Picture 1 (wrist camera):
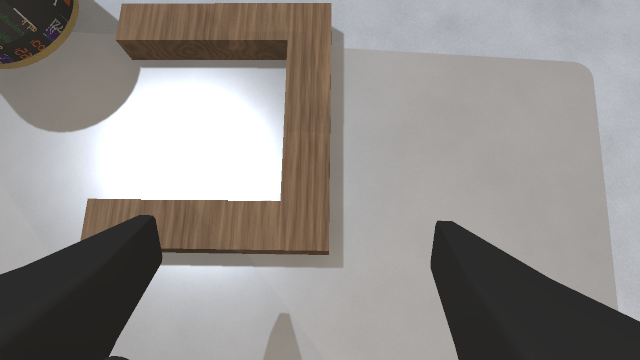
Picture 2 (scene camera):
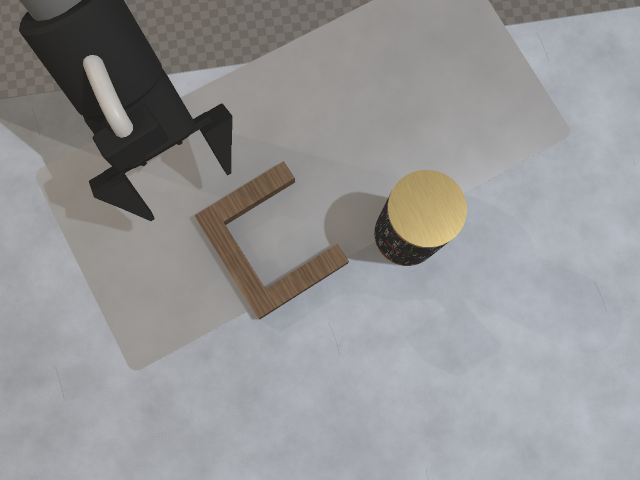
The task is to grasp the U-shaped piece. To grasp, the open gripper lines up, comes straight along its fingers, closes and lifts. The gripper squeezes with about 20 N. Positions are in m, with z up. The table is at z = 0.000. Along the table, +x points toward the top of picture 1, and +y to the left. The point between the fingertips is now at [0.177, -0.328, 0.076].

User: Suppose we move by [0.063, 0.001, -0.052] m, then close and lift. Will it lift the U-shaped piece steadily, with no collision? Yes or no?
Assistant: No
